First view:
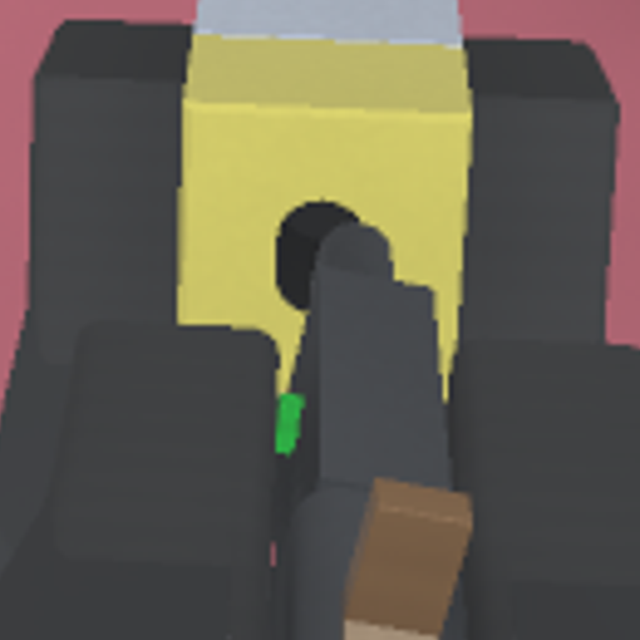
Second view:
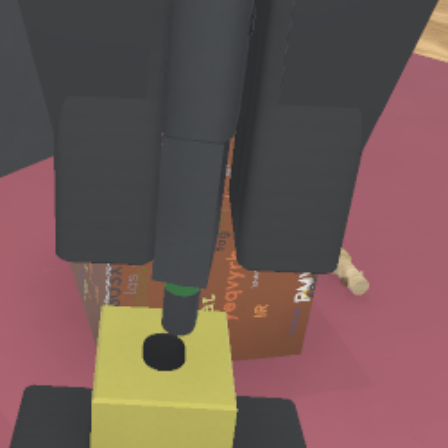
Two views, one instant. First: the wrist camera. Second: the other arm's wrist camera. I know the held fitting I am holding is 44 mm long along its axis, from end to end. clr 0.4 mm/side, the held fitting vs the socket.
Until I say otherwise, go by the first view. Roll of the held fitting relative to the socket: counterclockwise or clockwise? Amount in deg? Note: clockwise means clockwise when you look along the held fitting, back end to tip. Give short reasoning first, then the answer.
Across its tip, its midline runs from (315, 261) to (386, 275)
Matched to the socket, that would run from (314, 266) to (387, 269)
So it's rolled about 10° clockwise
=> 10 deg clockwise
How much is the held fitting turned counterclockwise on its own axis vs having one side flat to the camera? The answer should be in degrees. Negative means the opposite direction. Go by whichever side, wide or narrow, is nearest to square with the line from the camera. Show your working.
Across its tip, its midline runs from (315, 261) to (386, 275)
Square to the camera, that would run from (314, 269) to (387, 267)
So it's rolled about 14° clockwise
=> -14
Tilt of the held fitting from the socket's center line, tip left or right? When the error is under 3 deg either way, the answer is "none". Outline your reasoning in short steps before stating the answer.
Tip at (350, 268)
20 mm back along its center line: (357, 498)
If it were straight, that would be at (353, 475)
The difference has a component of 3.8 px right
At about 21.86 px/mm, that's 3.8 / 21.86 = 0.2 mm
Its back end leans asin(0.2 / 20) = 1° that way, so its tip points left
=> none
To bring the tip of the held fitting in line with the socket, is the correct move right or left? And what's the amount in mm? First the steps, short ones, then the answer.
Tip at (350, 268), socket at (320, 258)
Gap along the axis ≈ 3.7 mm
Pushed straight in, it lands at (350, 236)
Its miss has a component of 30.0 px right
Scale that way ≈ 18.04 px/mm
Offset = 30.0 / 18.04 = 1.7 mm
=> 1.7 mm left
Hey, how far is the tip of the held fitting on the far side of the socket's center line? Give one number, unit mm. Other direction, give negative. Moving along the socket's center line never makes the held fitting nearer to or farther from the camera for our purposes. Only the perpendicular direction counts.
-1.3
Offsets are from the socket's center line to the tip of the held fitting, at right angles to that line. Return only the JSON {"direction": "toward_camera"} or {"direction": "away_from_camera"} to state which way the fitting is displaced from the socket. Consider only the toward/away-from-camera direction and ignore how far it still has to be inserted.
{"direction": "toward_camera"}
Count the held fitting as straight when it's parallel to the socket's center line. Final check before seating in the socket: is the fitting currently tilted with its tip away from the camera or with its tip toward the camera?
It is tilted with its tip 4° toward the camera.
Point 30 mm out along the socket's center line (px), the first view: (316, 583)
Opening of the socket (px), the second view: (164, 351)
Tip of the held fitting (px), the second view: (179, 319)
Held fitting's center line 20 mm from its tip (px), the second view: (195, 170)
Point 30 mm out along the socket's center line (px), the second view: (181, 112)
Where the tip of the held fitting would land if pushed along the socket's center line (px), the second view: (177, 344)
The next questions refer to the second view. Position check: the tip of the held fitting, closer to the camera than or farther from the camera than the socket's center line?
Farther
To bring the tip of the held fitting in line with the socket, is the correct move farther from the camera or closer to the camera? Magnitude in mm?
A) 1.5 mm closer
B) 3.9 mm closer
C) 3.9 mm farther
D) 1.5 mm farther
A
